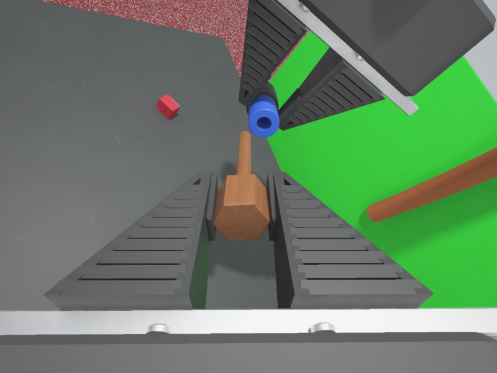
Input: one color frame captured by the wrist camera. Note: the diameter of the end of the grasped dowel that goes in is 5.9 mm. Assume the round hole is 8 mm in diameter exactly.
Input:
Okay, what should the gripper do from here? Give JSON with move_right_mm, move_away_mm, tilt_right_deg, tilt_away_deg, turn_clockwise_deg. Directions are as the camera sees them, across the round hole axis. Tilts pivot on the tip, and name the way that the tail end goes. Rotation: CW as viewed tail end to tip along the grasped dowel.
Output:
{"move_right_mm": 9.9, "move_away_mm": -0.7, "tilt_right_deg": 0, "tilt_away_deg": 0, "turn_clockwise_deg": 0}

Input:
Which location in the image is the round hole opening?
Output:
(263, 124)

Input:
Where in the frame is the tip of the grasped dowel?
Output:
(245, 136)

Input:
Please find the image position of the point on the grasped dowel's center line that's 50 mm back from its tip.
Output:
(242, 200)

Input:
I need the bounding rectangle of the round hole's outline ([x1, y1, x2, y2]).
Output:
[256, 116, 271, 130]

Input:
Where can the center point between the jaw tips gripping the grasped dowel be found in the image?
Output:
(242, 183)

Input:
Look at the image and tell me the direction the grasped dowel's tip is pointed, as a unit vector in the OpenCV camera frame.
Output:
[0.01, -0.60, 0.80]

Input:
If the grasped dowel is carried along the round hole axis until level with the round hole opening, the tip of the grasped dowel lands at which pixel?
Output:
(245, 125)

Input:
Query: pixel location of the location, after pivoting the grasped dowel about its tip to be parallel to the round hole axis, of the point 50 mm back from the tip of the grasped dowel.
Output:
(242, 200)
